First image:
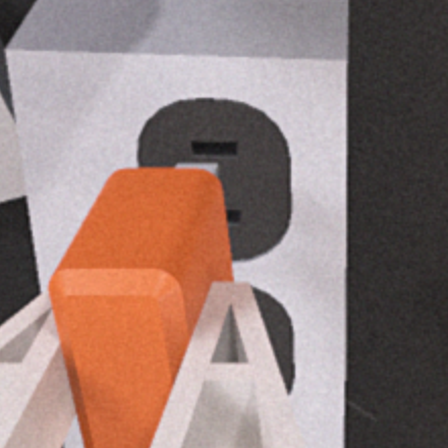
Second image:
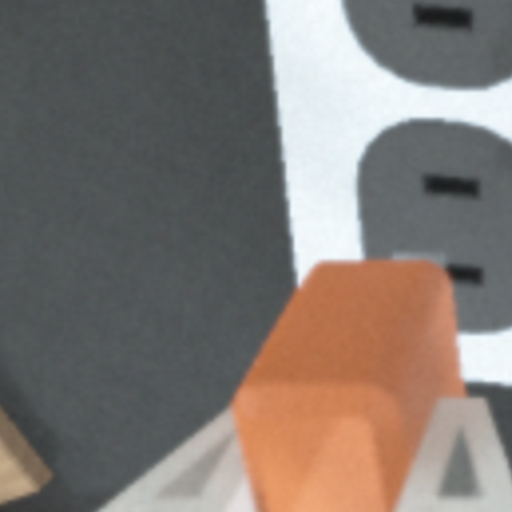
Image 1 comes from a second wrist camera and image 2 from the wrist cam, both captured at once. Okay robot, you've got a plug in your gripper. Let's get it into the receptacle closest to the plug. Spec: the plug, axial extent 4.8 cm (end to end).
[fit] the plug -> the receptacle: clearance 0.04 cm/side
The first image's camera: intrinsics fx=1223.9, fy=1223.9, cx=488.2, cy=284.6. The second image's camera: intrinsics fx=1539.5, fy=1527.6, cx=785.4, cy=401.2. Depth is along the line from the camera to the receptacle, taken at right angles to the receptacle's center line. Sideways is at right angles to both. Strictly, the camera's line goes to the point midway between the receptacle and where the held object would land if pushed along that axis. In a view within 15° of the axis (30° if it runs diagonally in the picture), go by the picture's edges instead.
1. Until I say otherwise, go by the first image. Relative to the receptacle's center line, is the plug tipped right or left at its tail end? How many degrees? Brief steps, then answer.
Leading end at (203, 203)
30 mm back along its center line: (160, 309)
If it were straight, that would be at (180, 310)
The difference has a component of 19.9 px left
At about 7.6 px/mm, that's 19.9 / 7.6 = 2.6 mm
Its tail end leans asin(2.6 / 30) = 5° that way, so its leading end points right
=> 5° left

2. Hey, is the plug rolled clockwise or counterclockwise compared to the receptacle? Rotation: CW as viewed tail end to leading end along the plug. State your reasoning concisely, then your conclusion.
Across its leading end, its midline runs from (183, 203) to (223, 203)
Matched to the receptacle, that would run from (183, 202) to (223, 205)
So it's rolled about 4° counterclockwise
=> counterclockwise

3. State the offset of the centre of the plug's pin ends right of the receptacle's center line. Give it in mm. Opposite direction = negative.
-1.2

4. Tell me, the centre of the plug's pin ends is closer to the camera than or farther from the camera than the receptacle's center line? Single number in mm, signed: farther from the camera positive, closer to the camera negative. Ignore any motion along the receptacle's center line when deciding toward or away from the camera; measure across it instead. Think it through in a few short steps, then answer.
The first image: leading end at (203, 203), receptacle at (215, 184)
The second image: leading end at (427, 303), receptacle at (452, 231)
Let g be the gap along the axis, d the offset away from the first image's camera, and s the offset to the right in the first image
s ≈ -1.2 mm
In the first image it looks 3.4 mm out along the axis: 0.48 g + 0.88 d + 0.01 s = 3.4
In the second image it looks 9.3 mm out along the axis: 0.51 g - 0.82 d + 0.26 s = 9.3
Solving: g = 13.4 mm, d = -3.4 mm
=> -3.4

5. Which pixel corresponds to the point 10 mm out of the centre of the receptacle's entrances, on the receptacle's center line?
(209, 213)

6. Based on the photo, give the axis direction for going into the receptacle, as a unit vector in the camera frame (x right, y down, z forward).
[-0.09, -0.54, 0.84]

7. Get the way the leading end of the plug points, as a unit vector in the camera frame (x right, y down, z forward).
[0.00, -0.53, 0.85]

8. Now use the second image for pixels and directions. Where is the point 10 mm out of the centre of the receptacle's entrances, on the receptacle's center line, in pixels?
(430, 265)

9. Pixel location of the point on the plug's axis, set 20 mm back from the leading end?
(392, 386)

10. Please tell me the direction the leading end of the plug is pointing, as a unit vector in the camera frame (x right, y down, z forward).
[0.00, -0.53, 0.85]

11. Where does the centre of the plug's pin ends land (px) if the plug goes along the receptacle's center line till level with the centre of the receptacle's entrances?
(456, 256)

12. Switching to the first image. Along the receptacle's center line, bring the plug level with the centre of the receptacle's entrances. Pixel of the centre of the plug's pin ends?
(212, 164)

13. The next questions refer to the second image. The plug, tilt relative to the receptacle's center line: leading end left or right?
left

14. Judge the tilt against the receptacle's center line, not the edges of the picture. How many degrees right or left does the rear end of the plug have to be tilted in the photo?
5° left.
